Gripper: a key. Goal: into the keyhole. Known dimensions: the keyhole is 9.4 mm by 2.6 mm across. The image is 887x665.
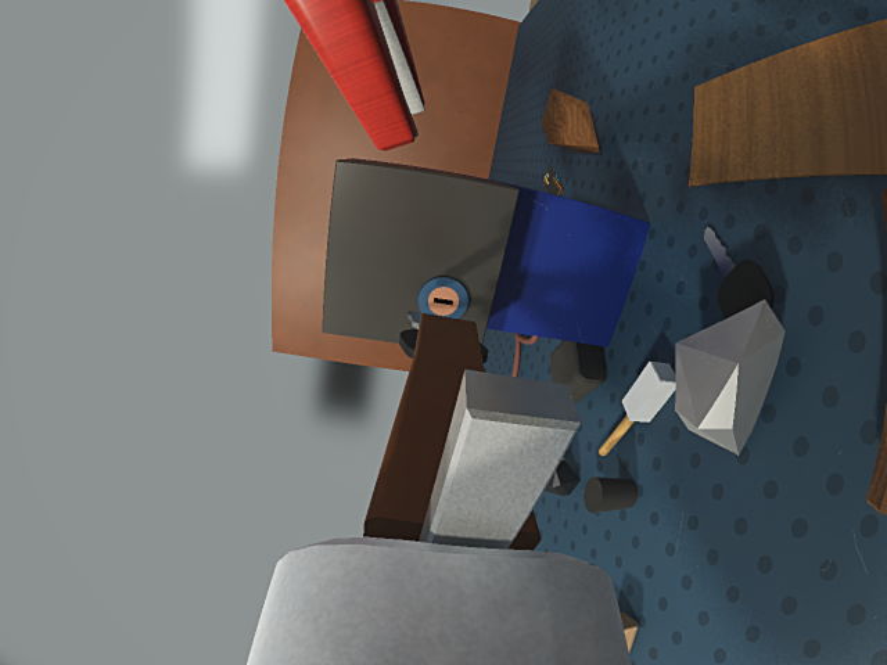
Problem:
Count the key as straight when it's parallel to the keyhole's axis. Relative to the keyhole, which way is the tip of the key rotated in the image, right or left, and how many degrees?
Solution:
Left, 16 degrees
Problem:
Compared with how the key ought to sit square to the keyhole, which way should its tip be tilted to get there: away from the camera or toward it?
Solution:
Toward it
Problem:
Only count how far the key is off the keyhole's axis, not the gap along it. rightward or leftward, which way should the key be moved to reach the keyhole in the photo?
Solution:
rightward
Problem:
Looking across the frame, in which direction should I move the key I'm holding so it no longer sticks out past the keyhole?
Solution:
To the right.
